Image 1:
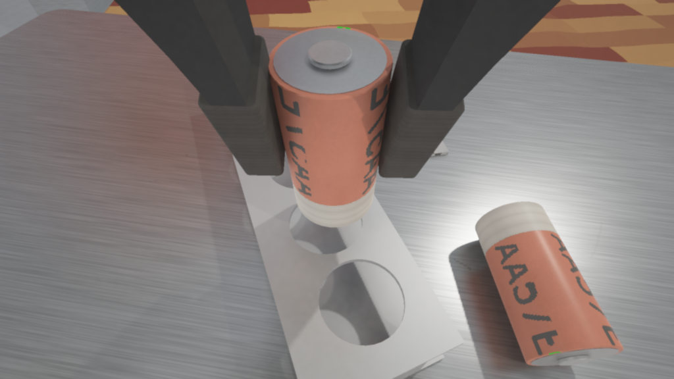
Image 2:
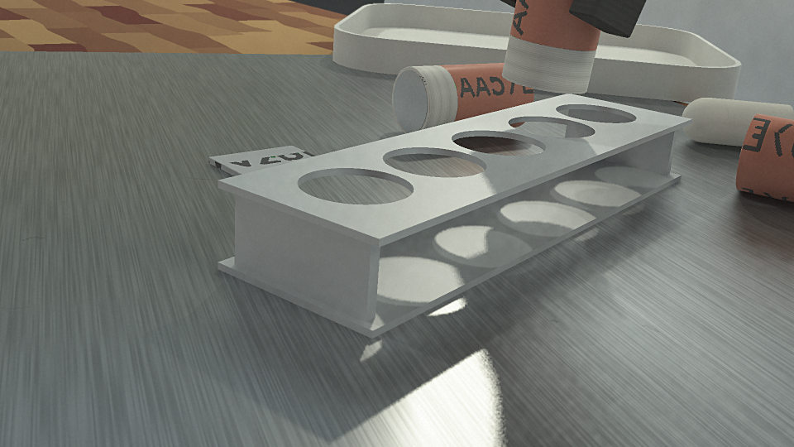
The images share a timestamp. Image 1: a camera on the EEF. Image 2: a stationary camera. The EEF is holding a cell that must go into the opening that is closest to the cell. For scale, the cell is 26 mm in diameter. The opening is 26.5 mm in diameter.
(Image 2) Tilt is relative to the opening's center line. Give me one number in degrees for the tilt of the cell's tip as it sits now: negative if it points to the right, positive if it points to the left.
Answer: +5°
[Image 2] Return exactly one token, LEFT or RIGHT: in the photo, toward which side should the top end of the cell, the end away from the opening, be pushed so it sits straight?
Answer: LEFT
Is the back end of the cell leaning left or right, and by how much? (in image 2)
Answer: Right, 5°
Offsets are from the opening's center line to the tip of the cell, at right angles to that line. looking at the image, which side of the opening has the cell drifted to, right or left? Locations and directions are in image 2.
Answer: left
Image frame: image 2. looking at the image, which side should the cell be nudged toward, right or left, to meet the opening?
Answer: right
